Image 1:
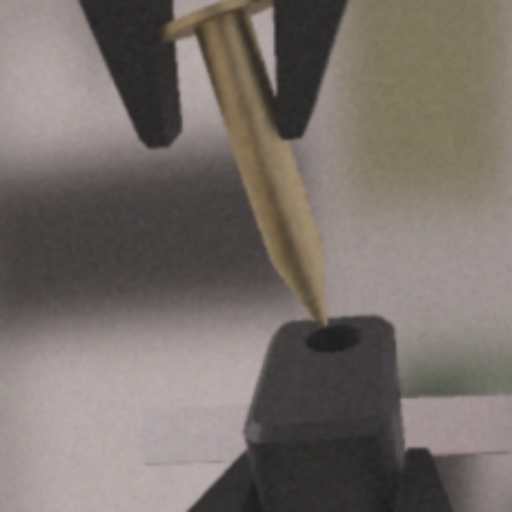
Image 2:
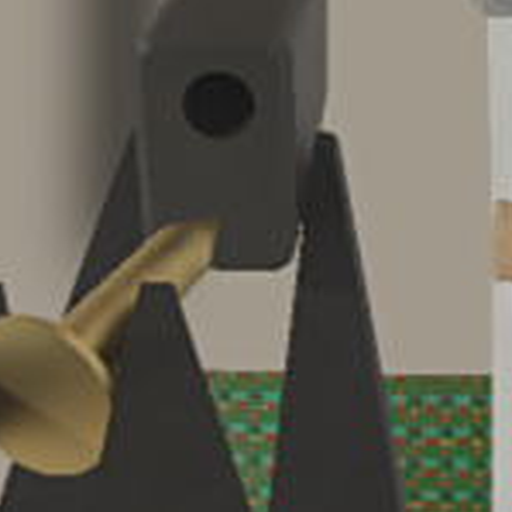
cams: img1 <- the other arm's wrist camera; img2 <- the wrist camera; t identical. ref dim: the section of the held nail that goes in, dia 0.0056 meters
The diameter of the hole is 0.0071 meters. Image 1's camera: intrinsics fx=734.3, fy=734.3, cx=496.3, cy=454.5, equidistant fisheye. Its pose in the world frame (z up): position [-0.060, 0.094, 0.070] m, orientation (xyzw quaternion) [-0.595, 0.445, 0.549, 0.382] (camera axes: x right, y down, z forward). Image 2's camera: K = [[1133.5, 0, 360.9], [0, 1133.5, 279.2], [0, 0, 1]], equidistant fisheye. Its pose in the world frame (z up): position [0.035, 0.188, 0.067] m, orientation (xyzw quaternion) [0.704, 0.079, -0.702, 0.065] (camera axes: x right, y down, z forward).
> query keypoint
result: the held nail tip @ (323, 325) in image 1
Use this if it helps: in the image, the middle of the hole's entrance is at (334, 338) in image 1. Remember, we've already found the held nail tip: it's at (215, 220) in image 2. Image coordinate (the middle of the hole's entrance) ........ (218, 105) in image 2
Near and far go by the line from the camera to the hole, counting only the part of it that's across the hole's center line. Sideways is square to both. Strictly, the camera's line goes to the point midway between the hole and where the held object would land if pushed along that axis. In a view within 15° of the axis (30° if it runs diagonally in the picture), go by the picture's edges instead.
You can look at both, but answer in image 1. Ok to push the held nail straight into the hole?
Not yet. Tilt the held nail's rear end 11° right and 7° towards the camera, pivoting on its tip. Move the held nail 1.0 mm right and 9.1 mm away from the camera. Then slide it straight in.

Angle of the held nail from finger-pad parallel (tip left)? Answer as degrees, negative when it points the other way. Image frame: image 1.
-16
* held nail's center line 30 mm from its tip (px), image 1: (231, 52)
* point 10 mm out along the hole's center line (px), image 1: (324, 261)
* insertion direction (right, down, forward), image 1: [0.00, 0.80, 0.61]
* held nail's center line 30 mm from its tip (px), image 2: (63, 370)
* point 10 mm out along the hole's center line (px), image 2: (200, 148)
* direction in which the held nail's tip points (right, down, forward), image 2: [0.26, -0.40, 0.88]
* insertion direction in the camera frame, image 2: [0.05, -0.51, 0.86]
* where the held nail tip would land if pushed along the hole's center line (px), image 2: (225, 191)
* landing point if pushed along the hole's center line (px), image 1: (330, 377)
